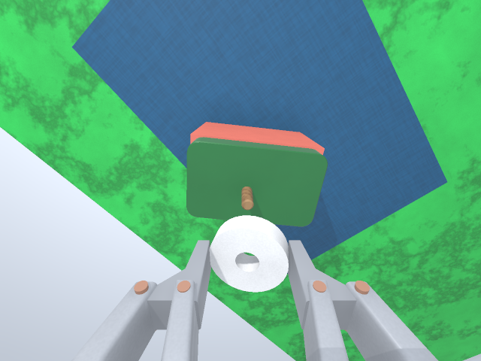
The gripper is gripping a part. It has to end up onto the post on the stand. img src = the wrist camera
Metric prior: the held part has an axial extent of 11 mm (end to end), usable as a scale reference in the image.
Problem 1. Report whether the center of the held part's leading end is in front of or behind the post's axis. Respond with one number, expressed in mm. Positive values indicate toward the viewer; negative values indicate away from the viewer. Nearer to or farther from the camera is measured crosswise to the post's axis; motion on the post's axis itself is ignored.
-3.7
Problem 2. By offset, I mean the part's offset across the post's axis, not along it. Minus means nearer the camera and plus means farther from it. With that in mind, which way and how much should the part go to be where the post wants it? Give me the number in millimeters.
-3.7 mm
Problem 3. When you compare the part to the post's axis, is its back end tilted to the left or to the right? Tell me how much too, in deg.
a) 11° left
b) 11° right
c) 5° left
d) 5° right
a
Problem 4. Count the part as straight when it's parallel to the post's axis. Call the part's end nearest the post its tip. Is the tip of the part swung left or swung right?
It's swung right.
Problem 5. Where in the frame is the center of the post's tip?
x=247, y=205
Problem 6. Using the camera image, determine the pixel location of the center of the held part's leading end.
x=250, y=246
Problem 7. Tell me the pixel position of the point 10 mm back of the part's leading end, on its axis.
x=247, y=261
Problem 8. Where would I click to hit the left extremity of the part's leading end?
x=215, y=244
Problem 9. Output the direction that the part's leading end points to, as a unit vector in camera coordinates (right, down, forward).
[0.19, -0.38, 0.91]
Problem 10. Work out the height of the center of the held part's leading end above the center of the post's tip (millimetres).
36.6
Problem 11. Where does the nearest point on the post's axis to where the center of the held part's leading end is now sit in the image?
x=249, y=240
